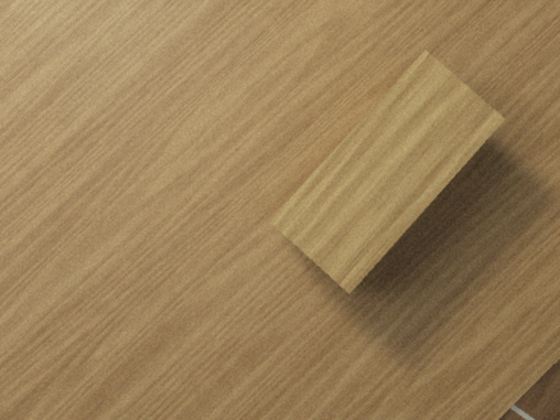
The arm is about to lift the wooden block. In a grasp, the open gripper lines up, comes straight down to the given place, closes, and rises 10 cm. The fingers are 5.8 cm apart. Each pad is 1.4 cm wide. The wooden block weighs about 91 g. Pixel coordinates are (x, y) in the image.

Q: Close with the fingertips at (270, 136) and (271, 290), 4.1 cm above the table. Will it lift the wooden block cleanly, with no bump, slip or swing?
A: No
